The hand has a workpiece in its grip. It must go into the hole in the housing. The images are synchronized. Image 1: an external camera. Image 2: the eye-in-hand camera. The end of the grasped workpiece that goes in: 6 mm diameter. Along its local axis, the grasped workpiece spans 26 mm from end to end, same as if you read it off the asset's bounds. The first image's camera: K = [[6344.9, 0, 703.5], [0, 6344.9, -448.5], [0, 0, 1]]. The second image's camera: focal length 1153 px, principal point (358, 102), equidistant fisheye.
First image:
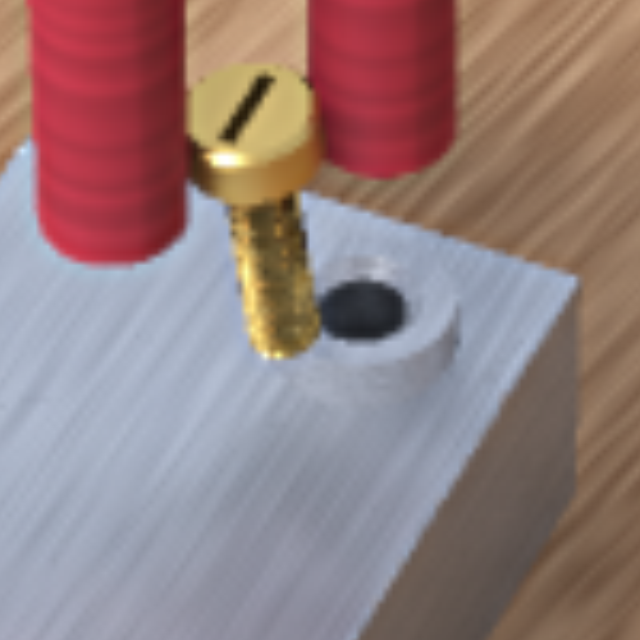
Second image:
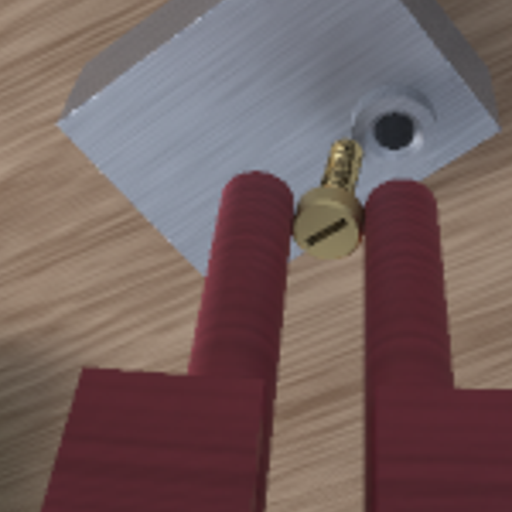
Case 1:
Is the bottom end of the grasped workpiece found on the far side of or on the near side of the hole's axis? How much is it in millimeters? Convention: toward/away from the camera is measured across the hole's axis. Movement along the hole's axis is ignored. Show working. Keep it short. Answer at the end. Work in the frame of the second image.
The second image: tip at (347, 152), hole at (394, 135)
The first image: tip at (285, 333), hole at (362, 298)
Let g be the gap along the axis, d the offset away from the second image's camera, and s the offset to the right in the second image
s ≈ -8.4 mm
In the second image it looks 2.6 mm out along the axis: 0.49 g + 0.87 d + 0.04 s = 2.6
In the first image it looks -2.8 mm out along the axis: 0.72 g - 0.61 d + 0.33 s = -2.8
Solving: g = 1.9 mm, d = 2.3 mm
Final answer: 2.3 mm to the far side
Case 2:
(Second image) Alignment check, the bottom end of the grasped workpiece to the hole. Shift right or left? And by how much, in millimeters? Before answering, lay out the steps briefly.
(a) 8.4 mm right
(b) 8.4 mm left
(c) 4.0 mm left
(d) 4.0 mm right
Tip at (347, 152), hole at (394, 135)
Gap along the axis ≈ 2.0 mm
Pushed straight in, it lands at (347, 147)
Its miss has a component of 47.5 px left
Scale that way ≈ 5.65 px/mm
Offset = 47.5 / 5.65 = 8.4 mm
Final answer: a
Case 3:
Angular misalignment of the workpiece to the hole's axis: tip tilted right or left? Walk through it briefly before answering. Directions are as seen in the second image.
Tip at (347, 152)
20 mm back along its center line: (331, 213)
If it were straight, that would be at (345, 215)
The difference has a component of 13.8 px left
At about 6.21 px/mm, that's 13.8 / 6.21 = 2.2 mm
Its tail end leans asin(2.2 / 20) = 6° that way, so its tip points right
Final answer: right
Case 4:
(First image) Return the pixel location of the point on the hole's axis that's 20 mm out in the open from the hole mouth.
(361, 117)
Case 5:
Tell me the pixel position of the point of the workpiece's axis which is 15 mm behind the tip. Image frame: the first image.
(263, 203)
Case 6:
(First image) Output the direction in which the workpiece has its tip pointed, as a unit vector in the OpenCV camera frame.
[0.07, 0.77, 0.64]
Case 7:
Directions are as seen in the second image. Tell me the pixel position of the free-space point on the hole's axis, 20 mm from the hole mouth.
(397, 196)
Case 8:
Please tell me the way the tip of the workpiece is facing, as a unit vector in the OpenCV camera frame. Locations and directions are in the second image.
[0.12, -0.45, 0.89]
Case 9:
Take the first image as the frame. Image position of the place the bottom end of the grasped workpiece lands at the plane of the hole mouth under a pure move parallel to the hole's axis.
(285, 351)
